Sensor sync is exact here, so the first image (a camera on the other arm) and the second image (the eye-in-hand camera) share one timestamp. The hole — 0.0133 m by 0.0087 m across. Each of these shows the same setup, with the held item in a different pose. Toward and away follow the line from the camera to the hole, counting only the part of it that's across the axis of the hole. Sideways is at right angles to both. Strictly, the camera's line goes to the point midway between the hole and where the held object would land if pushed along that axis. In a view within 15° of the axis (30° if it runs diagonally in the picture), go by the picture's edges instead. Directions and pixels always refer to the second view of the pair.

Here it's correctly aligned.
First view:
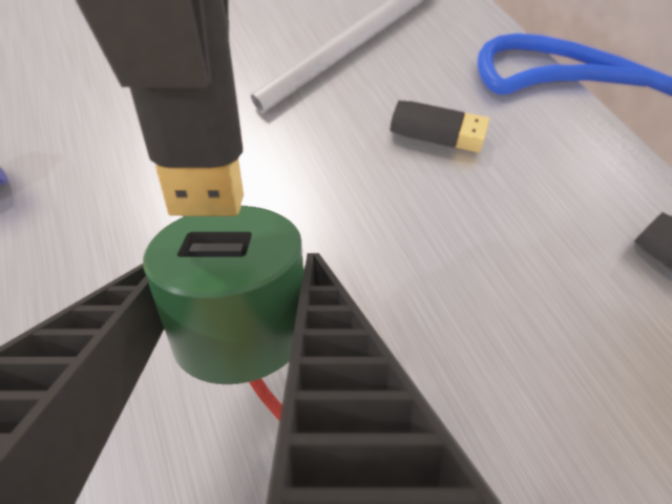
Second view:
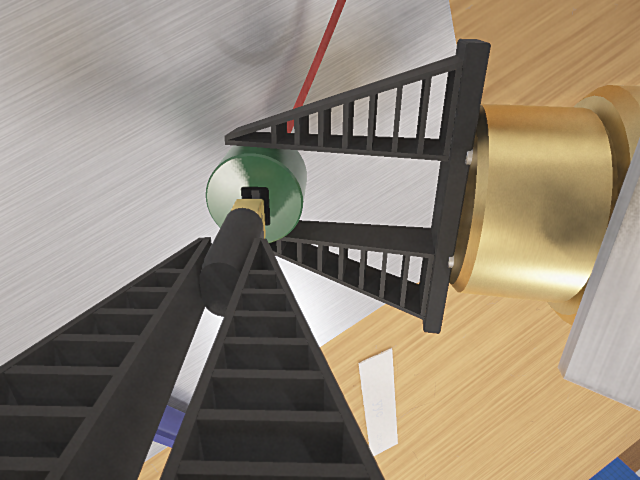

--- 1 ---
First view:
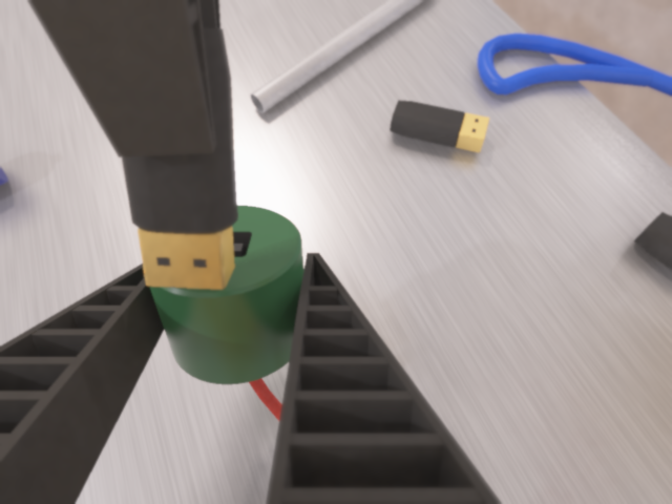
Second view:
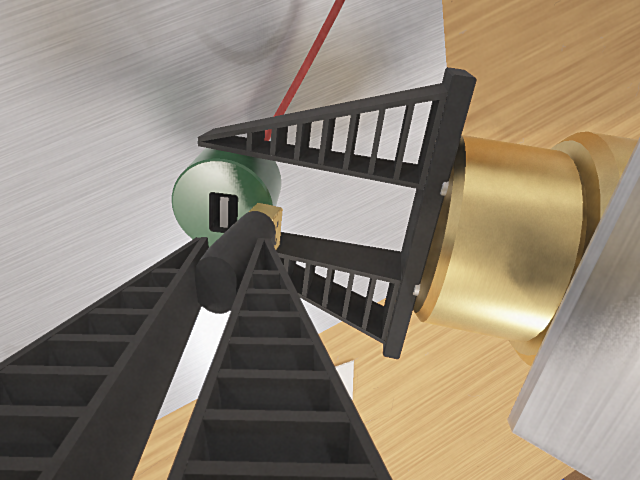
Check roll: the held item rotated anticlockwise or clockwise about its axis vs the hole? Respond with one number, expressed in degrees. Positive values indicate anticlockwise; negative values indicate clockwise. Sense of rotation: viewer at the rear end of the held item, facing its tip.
0
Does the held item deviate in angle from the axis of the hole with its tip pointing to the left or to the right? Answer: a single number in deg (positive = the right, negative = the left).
11
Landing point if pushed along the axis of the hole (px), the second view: (269, 219)
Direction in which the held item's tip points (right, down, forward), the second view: [0.19, -0.39, 0.90]
